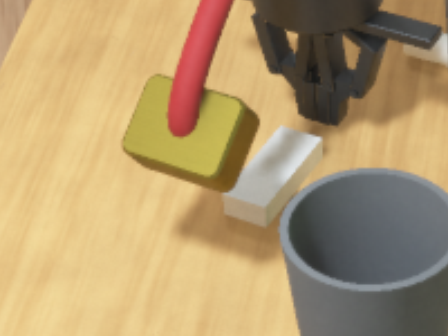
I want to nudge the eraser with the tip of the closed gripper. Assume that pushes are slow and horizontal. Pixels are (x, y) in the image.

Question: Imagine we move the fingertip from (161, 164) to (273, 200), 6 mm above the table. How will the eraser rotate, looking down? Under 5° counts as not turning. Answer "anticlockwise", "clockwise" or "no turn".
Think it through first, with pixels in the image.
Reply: In the image, it goes mostly right.
The center of mass is at (273, 175).
The push's line passes below the center of mass.
Pushing right, below the center of mass, turns it counterclockwise.
Answer: anticlockwise
